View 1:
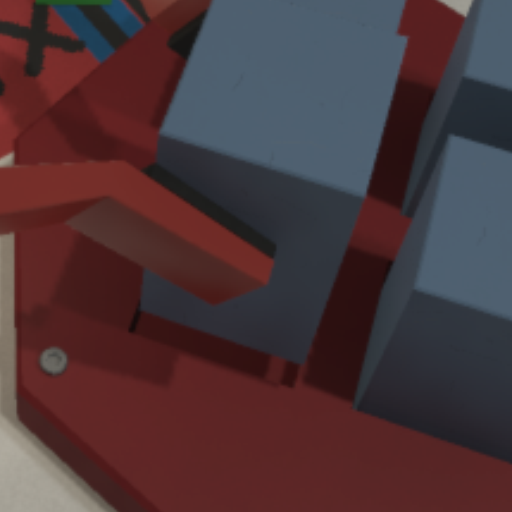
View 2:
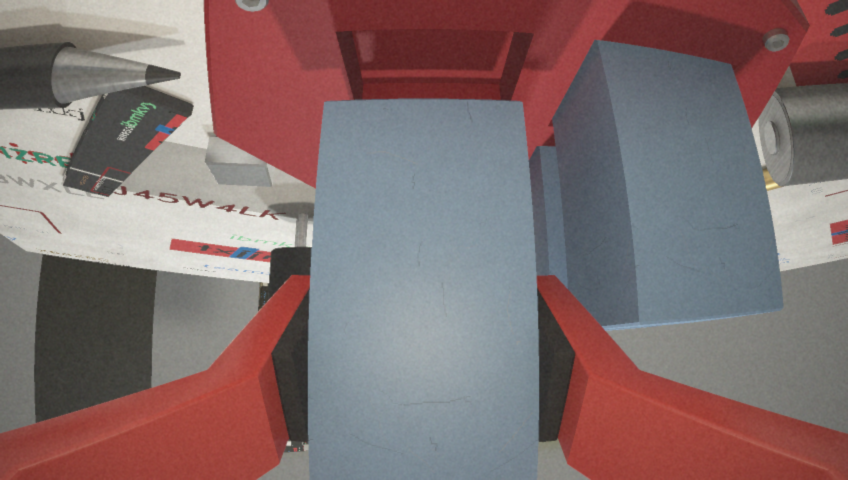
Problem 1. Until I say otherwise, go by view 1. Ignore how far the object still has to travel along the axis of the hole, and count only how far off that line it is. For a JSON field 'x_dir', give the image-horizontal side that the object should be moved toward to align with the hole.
left
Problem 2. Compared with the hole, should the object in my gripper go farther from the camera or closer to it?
It should go farther from the camera.
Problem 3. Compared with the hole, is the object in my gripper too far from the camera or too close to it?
It's too close to the camera.
